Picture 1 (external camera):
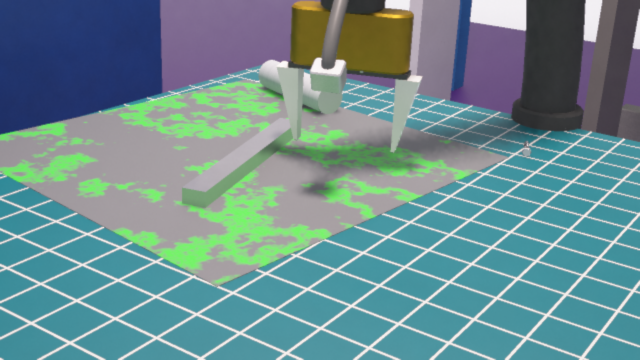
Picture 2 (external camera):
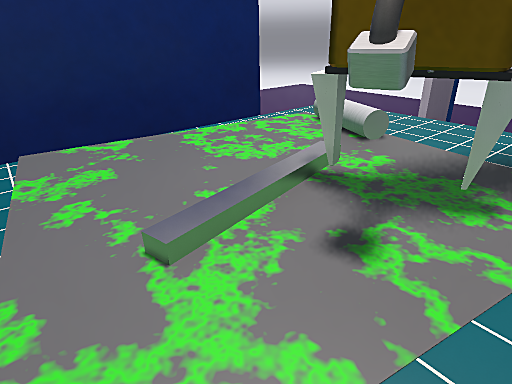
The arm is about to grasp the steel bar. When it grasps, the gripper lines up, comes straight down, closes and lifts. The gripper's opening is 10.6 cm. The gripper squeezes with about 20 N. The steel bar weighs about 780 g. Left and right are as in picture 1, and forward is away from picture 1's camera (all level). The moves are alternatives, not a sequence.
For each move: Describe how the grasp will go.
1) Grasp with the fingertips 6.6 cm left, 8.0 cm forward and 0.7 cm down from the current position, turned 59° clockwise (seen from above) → It slips out as the fingers close.
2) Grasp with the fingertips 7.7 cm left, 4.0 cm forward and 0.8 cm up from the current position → The fingers miss it, and close on air.
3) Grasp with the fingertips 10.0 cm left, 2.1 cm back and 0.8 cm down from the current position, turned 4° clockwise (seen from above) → It's held firmly, and lifts cleanly.
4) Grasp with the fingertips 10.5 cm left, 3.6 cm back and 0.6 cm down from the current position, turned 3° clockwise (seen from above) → It's held firmly, and lifts cleanly.
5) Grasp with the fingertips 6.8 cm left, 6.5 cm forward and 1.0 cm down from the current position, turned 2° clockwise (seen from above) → It swings in the fingers, since they grip too far from its center of mass.
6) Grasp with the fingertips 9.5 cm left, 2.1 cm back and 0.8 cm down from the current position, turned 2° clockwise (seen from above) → It's held firmly, and lifts cleanly.
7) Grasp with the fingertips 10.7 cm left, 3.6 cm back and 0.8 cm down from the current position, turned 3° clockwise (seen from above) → It's held firmly, and lifts cleanly.
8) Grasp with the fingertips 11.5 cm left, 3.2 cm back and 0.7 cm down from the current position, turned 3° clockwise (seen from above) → It's held firmly, and lifts cleanly.
